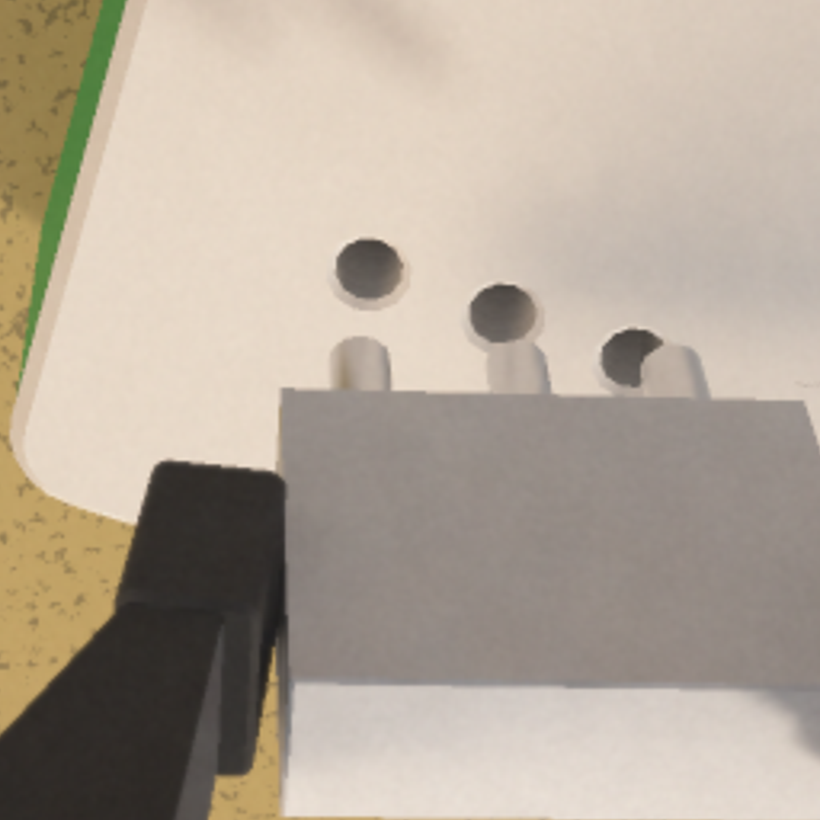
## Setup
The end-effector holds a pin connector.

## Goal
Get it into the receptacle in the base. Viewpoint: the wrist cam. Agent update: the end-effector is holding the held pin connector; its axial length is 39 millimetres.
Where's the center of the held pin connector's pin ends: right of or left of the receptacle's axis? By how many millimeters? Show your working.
Leading end at (515, 364), receptacle at (502, 318)
Gap along the axis ≈ 16.5 mm
Pushed straight in, it lands at (517, 265)
Its miss has a component of 13.6 px right
Scale that way ≈ 11.97 px/mm
Offset = 13.6 / 11.97 = 1.1 mm
Answer: right, 1.1 mm

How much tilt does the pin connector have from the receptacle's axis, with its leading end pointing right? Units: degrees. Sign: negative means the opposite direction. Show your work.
Leading end at (515, 364)
30 mm back along its center line: (564, 649)
If it were straight, that would be at (512, 598)
The difference has a component of 53.6 px right
At about 15.54 px/mm, that's 53.6 / 15.54 = 3.4 mm
Its back end leans asin(3.4 / 30) = 7° that way, so its leading end points left
Answer: -7

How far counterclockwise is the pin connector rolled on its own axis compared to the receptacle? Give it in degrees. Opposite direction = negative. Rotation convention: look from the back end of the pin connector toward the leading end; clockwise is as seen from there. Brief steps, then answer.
Across its leading end, its midline runs from (330, 360) to (698, 369)
Matched to the receptacle, that would run from (339, 322) to (684, 404)
So it's rolled about 14° counterclockwise
Answer: 14

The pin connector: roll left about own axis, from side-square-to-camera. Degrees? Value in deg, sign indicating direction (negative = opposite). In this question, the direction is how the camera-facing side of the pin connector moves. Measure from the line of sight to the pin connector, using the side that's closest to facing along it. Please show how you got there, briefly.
Across its leading end, its midline runs from (330, 360) to (698, 369)
Square to the camera, that would run from (333, 397) to (701, 331)
So it's rolled about 15° right
Answer: -15

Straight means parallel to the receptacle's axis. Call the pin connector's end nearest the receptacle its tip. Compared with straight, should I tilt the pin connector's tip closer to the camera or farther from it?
Farther from the camera.

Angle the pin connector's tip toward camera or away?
away

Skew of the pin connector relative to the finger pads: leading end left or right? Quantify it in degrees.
left, 8°

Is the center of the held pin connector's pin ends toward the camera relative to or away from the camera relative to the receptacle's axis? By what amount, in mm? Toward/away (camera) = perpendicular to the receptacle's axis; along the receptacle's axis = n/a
toward, 4.9 mm

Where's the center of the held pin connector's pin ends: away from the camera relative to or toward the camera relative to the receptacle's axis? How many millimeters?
toward, 4.9 mm
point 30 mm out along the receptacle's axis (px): (497, 516)
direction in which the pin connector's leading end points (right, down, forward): [-0.04, -0.68, 0.73]
